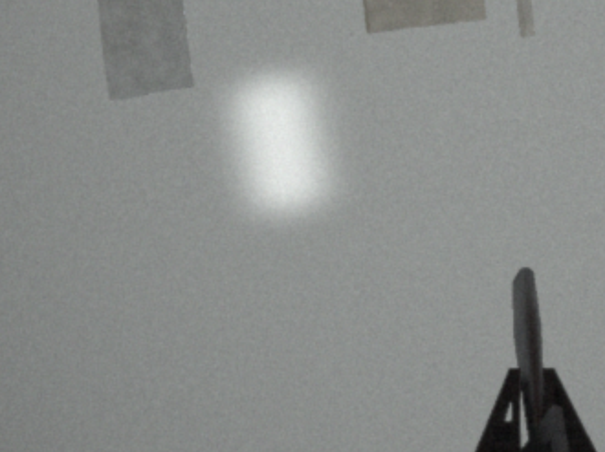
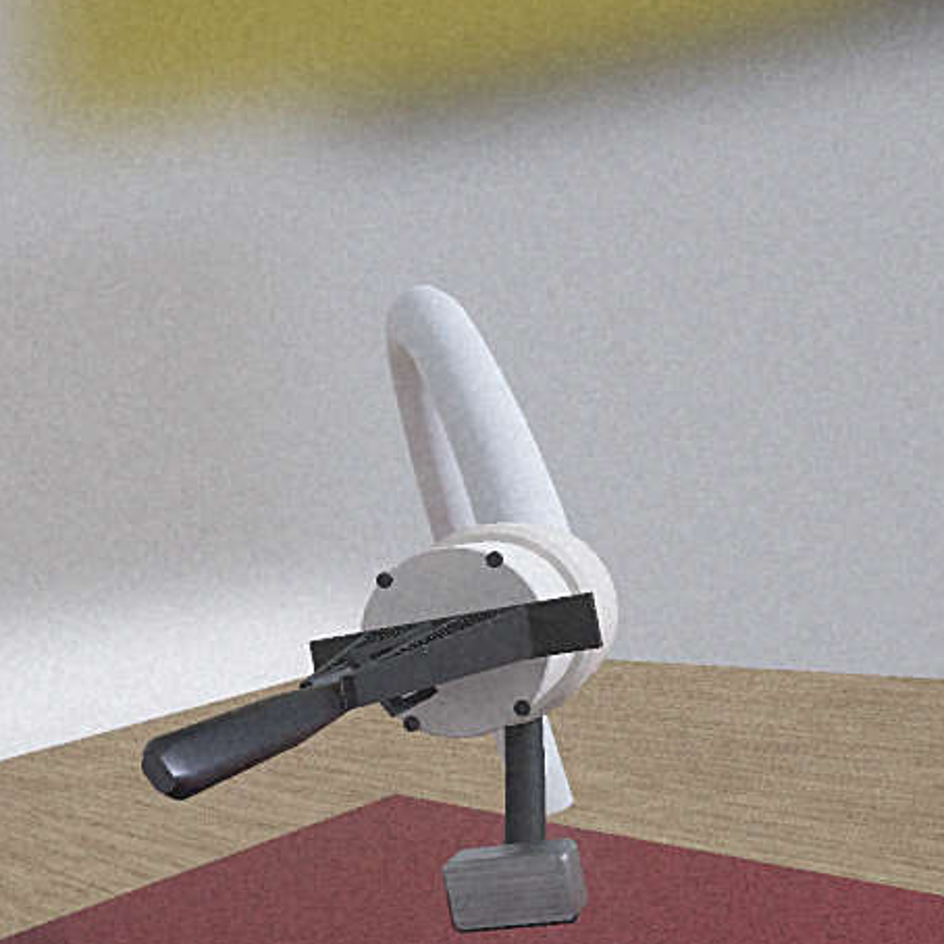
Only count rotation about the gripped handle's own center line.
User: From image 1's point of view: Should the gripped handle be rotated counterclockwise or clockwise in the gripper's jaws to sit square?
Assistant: counterclockwise
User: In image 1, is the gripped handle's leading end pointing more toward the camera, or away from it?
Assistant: away
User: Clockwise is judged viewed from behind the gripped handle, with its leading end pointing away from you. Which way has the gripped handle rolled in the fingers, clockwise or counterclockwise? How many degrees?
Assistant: clockwise, 30 degrees
